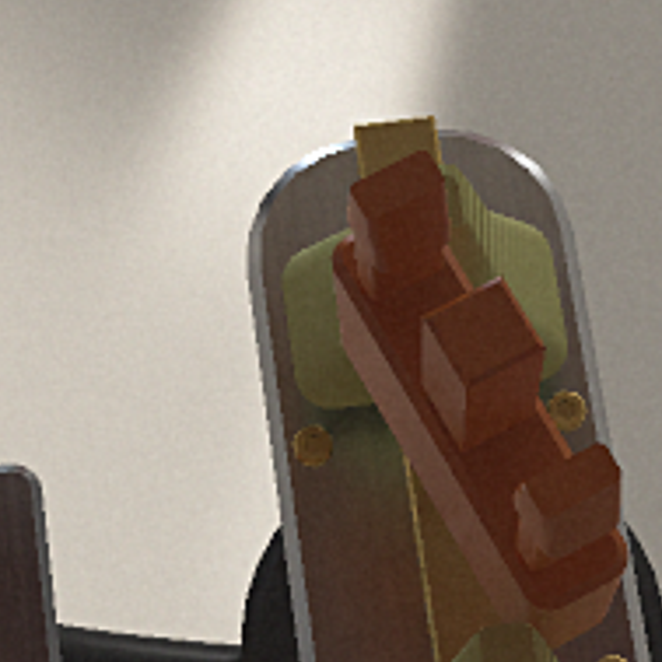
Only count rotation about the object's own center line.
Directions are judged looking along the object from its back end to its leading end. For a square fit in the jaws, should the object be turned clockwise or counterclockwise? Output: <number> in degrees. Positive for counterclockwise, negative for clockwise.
21
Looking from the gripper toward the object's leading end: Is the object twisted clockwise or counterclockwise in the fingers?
clockwise
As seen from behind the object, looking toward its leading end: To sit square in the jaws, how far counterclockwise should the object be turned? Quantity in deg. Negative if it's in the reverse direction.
21
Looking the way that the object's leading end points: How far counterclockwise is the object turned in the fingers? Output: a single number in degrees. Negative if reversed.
-21
